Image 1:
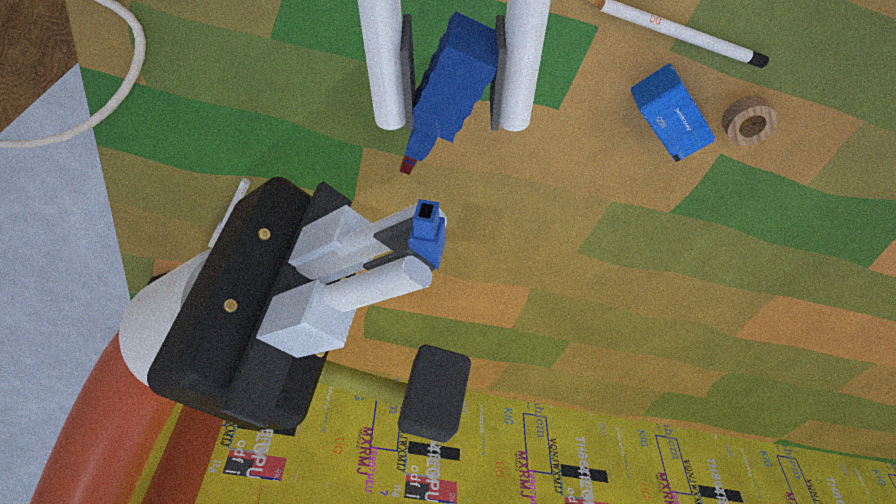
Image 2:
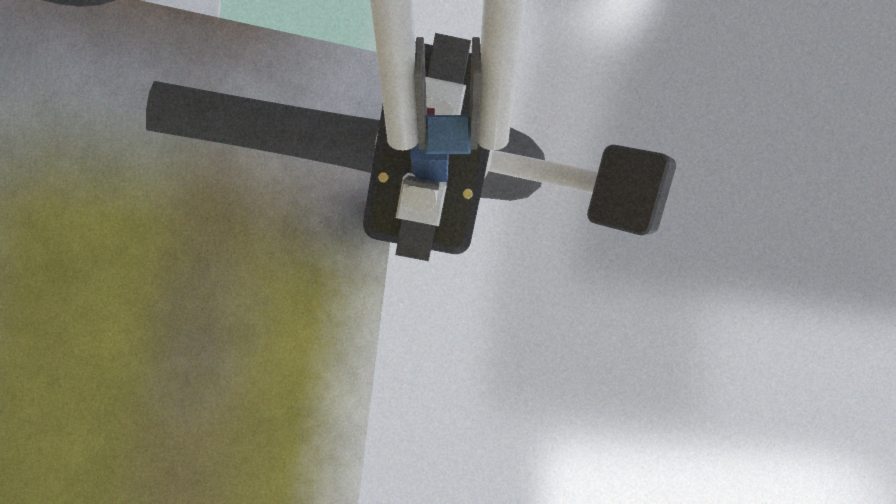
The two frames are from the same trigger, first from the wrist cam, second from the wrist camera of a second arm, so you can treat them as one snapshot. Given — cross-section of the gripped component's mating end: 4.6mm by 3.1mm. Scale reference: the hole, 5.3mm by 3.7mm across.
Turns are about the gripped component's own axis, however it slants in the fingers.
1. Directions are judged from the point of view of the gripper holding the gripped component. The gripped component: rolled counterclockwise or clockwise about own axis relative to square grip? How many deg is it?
10 degrees clockwise
